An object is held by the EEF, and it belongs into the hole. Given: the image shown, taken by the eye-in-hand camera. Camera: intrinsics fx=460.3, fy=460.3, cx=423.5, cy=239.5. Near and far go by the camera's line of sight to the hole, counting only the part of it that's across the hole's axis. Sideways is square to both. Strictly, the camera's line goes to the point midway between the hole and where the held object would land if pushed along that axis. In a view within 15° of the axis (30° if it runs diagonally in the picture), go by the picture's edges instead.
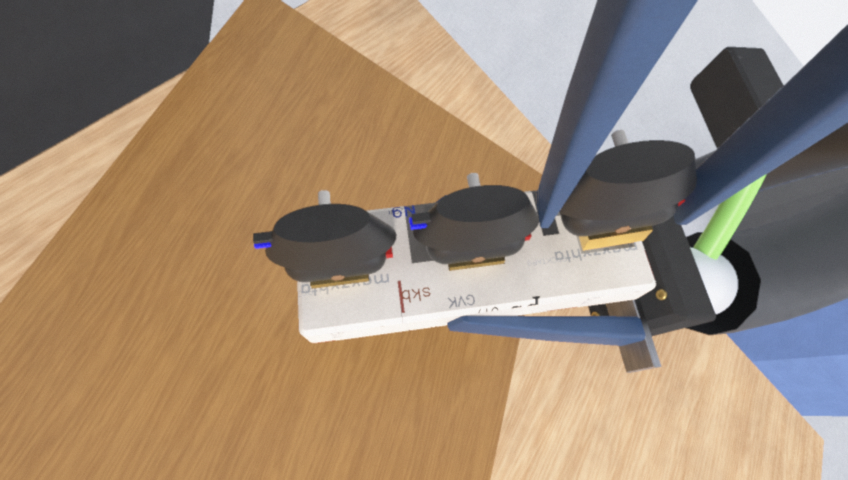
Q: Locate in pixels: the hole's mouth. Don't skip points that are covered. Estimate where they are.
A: [600, 225]
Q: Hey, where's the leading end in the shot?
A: [603, 219]
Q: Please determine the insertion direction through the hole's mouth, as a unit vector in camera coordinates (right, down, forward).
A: [-0.01, 0.38, 0.92]
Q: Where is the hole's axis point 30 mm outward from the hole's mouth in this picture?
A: [632, 189]
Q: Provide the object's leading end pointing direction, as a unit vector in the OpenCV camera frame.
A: [0.11, 0.36, 0.92]
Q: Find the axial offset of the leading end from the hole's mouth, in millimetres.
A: 14.8 mm
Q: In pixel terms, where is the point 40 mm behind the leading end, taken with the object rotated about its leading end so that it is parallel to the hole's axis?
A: [654, 161]
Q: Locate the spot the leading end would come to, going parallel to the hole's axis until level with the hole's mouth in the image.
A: [589, 235]
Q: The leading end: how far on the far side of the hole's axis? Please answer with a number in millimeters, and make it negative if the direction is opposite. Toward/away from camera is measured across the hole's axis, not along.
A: -6.8
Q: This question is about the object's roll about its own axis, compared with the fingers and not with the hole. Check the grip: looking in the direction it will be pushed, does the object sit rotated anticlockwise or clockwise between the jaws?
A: It sits rotated anticlockwise between the jaws.
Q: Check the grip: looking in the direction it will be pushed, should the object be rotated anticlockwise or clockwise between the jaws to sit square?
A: It should be rotated clockwise between the jaws.
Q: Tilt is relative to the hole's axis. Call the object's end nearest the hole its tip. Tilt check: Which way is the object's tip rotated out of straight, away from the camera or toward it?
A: The tip is rotated 5.5° away from the camera.
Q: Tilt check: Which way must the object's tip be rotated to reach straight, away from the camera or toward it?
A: The tip must be rotated 5.5° toward the camera.
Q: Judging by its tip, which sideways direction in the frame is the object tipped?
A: Right
